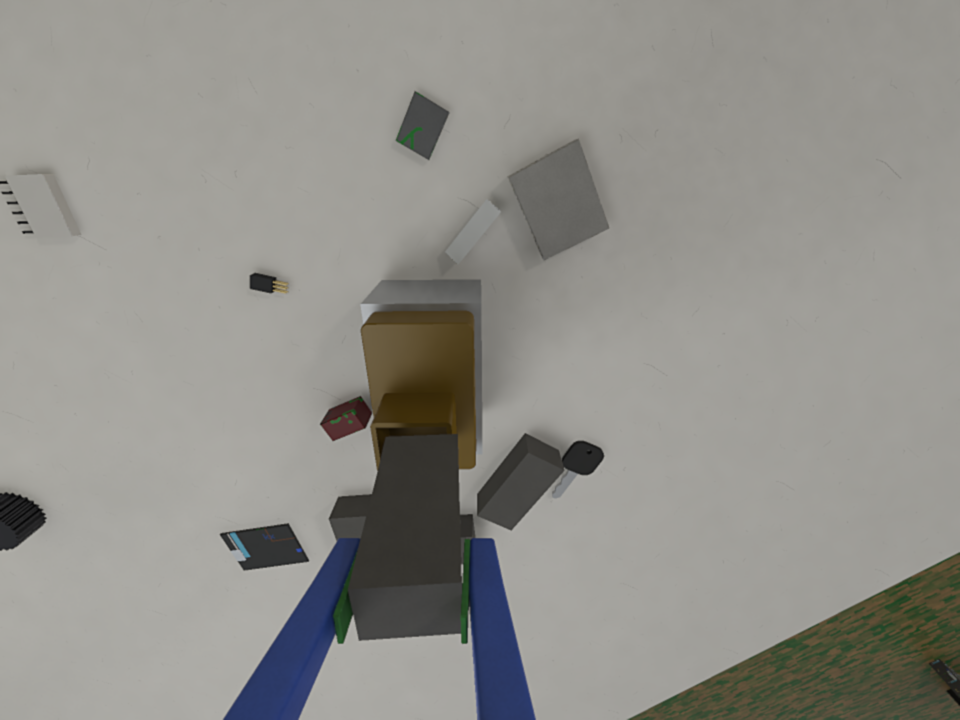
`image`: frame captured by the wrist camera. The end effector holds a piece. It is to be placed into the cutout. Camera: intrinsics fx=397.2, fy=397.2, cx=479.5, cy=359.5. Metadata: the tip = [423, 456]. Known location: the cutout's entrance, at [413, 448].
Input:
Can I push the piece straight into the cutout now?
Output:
No. Tilt the piece's back end 3 deg left, pivoting on its tip. Move the piece 5.3 mm left and 3.9 mm away from the camera. Then push it straight in.
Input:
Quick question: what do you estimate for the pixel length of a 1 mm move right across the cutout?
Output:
2.2
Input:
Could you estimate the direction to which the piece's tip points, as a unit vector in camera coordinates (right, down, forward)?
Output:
[-0.07, -0.42, 0.91]
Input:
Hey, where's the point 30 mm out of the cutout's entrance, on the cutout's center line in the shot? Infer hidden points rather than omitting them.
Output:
[401, 498]
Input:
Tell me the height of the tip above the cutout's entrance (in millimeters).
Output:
8.6
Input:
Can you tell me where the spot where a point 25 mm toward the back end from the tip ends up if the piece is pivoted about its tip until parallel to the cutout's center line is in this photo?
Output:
[415, 500]
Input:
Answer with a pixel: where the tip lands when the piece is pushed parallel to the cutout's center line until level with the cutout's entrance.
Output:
[426, 444]
